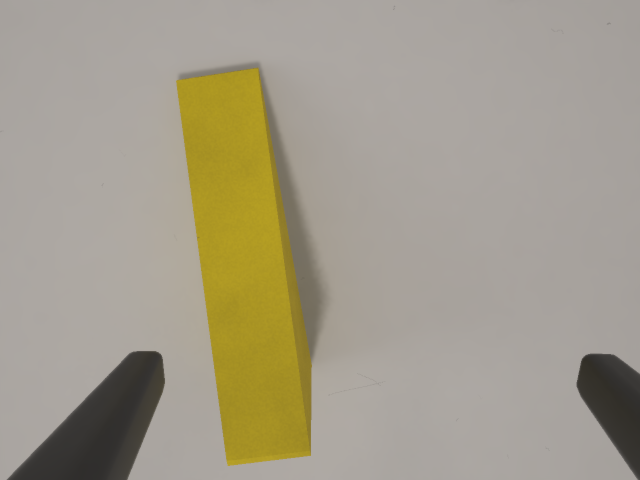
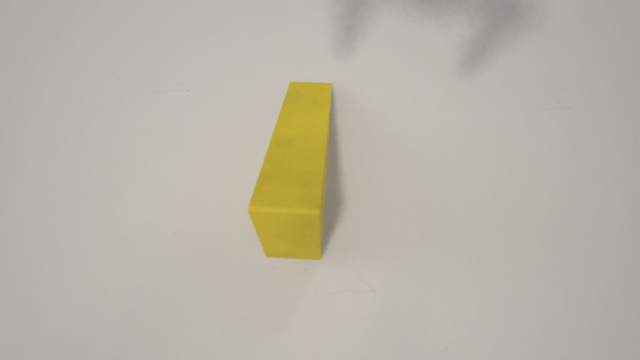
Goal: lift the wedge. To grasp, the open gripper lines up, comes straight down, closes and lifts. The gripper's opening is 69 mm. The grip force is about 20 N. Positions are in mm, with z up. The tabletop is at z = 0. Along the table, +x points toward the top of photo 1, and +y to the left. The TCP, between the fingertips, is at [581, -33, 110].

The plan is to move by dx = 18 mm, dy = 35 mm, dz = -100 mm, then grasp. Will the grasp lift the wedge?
Yes
